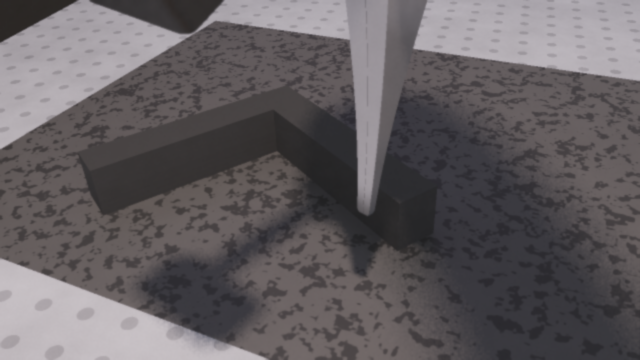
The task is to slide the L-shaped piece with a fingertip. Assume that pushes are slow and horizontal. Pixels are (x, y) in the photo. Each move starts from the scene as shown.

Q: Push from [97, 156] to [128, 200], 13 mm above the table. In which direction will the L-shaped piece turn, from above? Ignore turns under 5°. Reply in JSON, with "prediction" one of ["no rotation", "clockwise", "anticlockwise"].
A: {"prediction": "anticlockwise"}

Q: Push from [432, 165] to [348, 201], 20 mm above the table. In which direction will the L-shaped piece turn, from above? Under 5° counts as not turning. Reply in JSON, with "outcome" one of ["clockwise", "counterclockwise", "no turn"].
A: {"outcome": "clockwise"}

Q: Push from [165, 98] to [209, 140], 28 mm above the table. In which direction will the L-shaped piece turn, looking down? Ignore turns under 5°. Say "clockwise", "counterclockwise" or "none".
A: counterclockwise

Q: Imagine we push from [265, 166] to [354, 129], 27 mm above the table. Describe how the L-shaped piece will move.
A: It slides, and turns counterclockwise by about 15° (seen from above).

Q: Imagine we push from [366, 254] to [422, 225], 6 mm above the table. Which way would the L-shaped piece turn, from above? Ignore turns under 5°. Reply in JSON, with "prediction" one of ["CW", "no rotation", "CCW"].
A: {"prediction": "CCW"}

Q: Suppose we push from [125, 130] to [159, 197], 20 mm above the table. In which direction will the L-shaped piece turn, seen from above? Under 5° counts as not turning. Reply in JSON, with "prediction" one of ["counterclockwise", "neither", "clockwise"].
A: {"prediction": "counterclockwise"}

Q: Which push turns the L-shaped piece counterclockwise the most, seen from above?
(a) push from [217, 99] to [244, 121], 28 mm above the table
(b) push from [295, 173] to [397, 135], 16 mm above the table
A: (b)
